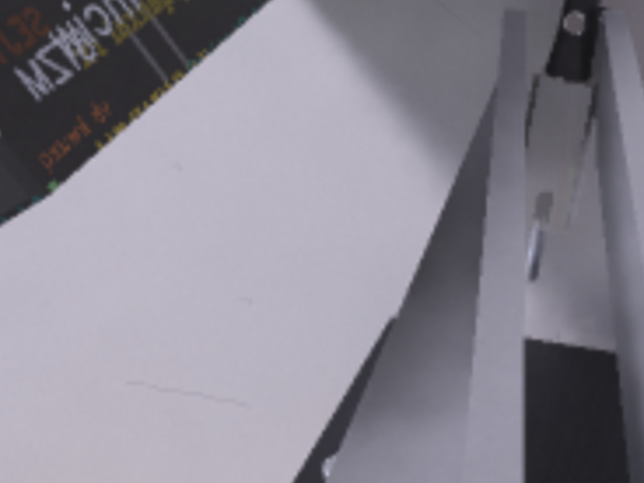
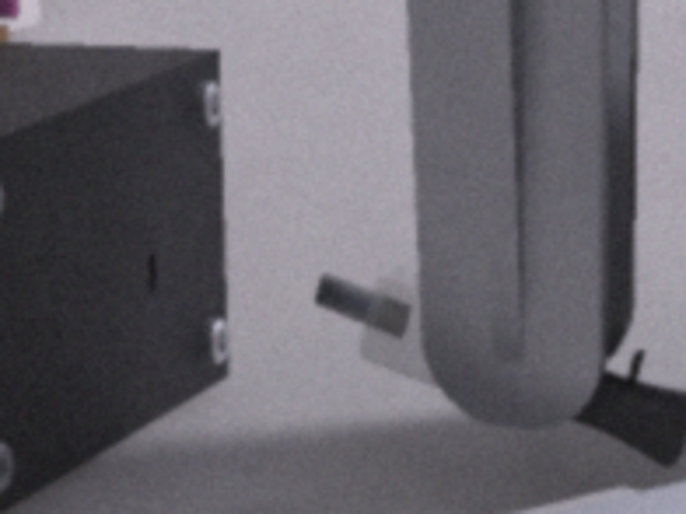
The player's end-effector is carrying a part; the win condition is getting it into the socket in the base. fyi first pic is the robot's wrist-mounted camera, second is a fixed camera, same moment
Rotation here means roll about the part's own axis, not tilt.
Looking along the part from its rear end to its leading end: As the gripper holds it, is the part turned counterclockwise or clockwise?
Clockwise
